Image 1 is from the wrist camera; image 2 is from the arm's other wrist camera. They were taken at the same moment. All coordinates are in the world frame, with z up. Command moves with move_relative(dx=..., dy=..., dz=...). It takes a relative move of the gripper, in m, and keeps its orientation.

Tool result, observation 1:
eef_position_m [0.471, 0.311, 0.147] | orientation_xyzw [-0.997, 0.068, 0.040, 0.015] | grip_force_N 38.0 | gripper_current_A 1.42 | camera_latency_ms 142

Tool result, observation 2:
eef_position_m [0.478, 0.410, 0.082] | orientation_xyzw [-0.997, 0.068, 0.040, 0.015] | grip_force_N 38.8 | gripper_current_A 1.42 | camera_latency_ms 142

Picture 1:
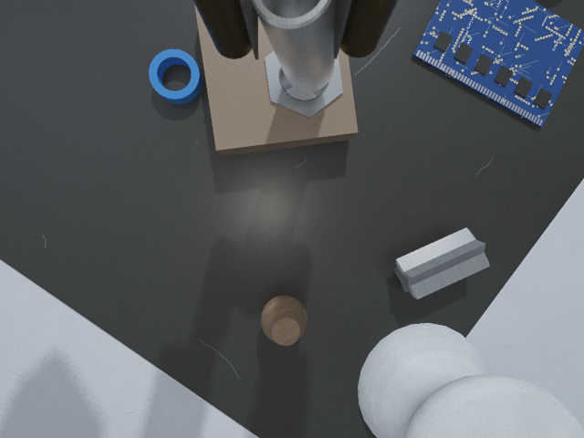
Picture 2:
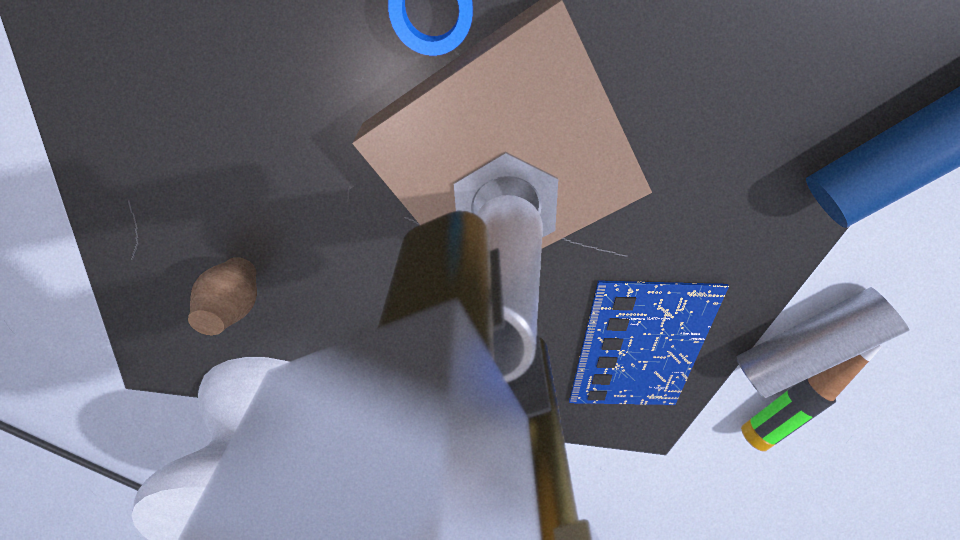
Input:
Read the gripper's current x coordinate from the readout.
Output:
0.478
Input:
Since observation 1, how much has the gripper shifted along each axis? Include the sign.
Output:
[0.007, 0.099, -0.065]
